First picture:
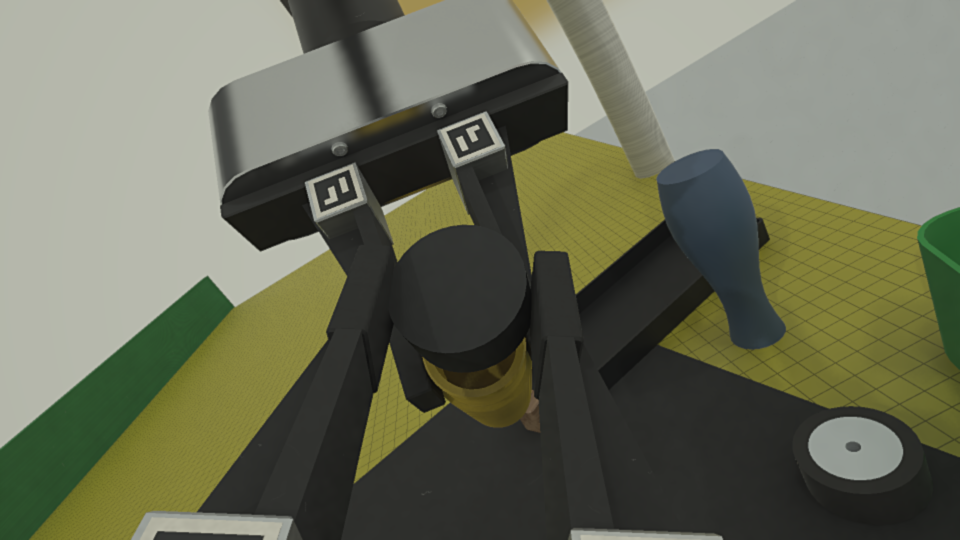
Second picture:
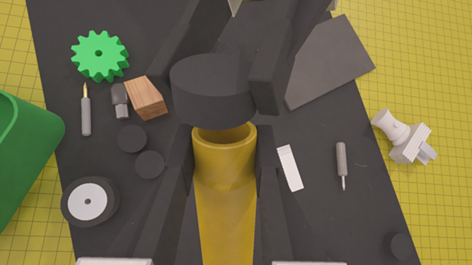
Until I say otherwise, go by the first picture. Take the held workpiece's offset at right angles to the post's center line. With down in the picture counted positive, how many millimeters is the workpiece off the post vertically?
-5.5 mm

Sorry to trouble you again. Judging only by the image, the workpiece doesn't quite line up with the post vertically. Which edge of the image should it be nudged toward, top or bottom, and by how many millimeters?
Bottom, 5.5 mm

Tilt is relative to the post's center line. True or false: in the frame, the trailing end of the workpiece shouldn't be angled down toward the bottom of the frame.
False

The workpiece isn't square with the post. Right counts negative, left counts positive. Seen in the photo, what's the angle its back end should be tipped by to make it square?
-6°
